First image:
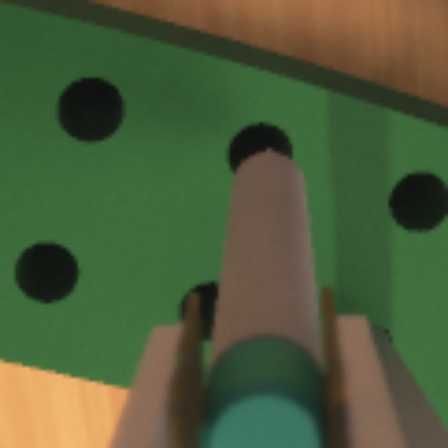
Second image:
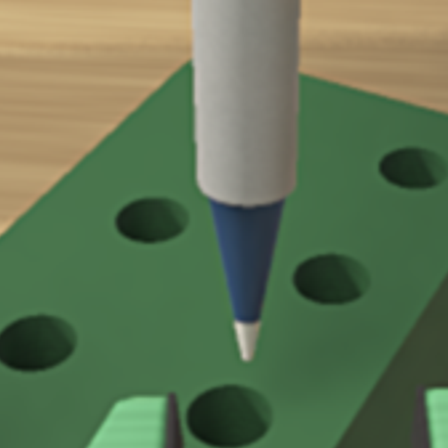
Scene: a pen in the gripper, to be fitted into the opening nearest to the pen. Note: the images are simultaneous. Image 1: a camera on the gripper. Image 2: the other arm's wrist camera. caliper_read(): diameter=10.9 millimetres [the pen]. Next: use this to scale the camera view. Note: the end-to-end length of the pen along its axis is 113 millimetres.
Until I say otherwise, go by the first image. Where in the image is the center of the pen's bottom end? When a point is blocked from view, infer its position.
(269,152)

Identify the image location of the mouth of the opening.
(260,154)

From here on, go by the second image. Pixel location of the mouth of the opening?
(229,416)

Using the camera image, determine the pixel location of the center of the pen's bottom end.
(247,357)

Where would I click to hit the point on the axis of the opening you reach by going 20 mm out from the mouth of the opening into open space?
(221,304)

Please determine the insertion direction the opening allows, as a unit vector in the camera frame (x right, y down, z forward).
[-0.01, 0.64, 0.77]

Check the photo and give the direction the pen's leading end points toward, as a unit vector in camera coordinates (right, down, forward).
[-0.03, 0.74, 0.67]

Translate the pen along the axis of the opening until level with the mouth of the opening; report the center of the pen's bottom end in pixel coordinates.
(250,418)

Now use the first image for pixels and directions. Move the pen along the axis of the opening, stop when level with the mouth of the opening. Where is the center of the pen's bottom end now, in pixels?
(259,139)

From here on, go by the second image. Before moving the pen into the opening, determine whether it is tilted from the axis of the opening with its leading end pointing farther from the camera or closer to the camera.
closer

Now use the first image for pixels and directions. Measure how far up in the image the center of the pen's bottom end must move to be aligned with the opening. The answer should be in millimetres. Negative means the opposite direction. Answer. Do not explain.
-3

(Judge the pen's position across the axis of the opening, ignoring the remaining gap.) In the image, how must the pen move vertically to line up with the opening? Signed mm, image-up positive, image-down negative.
-3 mm

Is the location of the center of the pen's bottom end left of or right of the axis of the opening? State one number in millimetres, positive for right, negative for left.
0
